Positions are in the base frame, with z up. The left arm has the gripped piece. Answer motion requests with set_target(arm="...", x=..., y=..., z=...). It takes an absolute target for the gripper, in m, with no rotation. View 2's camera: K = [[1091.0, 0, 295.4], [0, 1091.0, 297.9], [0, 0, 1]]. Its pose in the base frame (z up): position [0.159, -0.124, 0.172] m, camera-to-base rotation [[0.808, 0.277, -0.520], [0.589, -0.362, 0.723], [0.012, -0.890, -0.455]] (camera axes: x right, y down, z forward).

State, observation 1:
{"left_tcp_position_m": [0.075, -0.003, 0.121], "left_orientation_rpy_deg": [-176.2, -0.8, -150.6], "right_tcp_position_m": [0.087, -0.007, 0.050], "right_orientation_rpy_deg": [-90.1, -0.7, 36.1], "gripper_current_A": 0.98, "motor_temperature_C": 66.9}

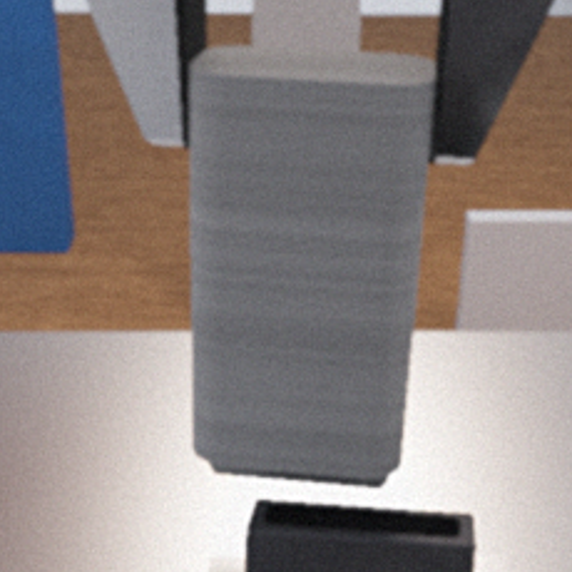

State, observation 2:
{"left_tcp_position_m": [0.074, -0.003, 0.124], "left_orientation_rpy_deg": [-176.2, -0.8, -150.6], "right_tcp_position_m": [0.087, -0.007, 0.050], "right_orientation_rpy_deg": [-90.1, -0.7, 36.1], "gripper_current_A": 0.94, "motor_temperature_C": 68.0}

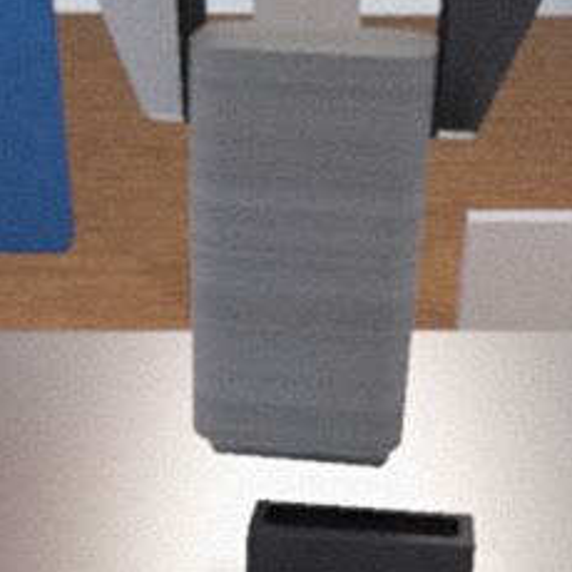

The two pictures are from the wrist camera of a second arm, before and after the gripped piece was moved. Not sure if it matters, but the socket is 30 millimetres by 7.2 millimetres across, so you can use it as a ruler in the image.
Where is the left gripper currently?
[0.074, -0.003, 0.124]
